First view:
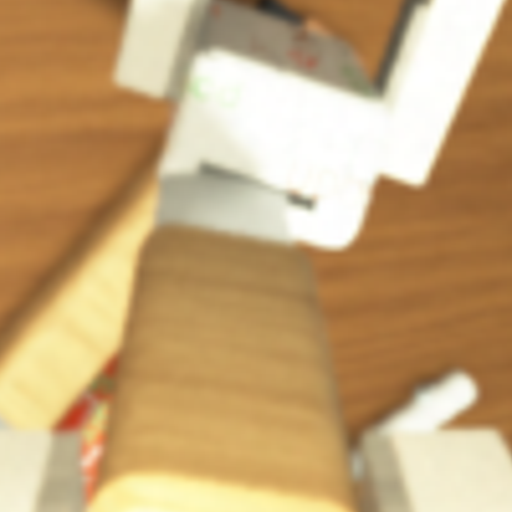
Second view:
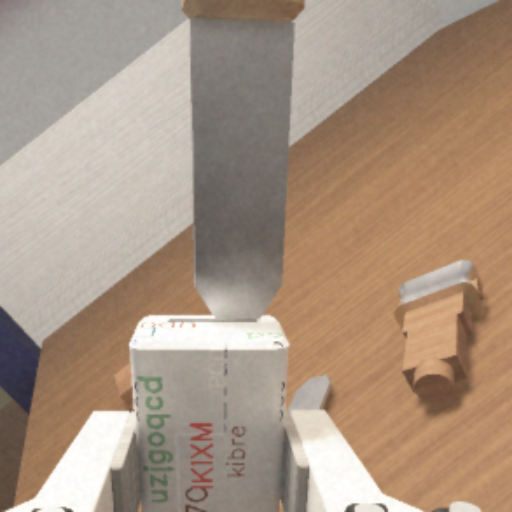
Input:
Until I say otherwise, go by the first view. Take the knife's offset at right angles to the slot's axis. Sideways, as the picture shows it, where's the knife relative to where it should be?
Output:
Too far left

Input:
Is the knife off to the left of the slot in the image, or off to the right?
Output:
It's off to the left.

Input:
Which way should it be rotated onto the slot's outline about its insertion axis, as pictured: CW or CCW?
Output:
CW

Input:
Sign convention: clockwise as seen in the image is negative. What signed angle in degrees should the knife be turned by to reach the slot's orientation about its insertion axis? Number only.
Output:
-8

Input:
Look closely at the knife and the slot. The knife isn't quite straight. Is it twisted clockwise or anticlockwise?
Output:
anticlockwise

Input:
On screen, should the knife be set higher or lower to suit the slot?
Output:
lower
